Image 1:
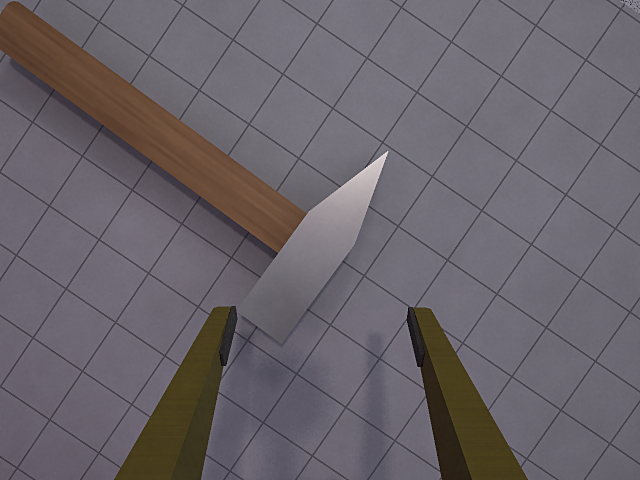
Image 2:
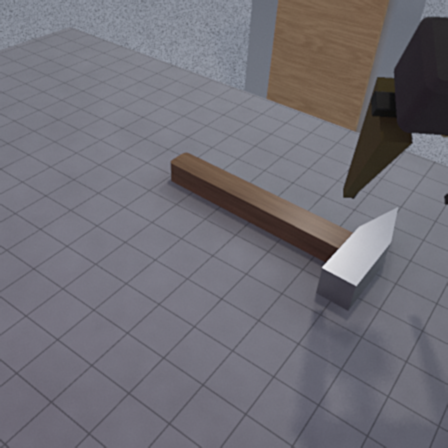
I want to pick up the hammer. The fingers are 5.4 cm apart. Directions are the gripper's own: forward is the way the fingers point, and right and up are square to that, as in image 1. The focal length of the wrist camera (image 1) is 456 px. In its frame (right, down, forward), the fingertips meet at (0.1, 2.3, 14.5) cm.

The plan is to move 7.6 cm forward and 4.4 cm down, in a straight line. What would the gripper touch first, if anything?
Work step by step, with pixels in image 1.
Path of the gripper's tip: (322, 312) to (322, 281)
Height above the table: 7.7 cm to -1.0 cm
After 5.2 cm, a finger hits the hammer at (257, 295).
Answer: The hammer

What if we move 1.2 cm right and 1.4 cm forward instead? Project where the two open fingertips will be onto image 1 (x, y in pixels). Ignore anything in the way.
(277, 285) and (435, 286)
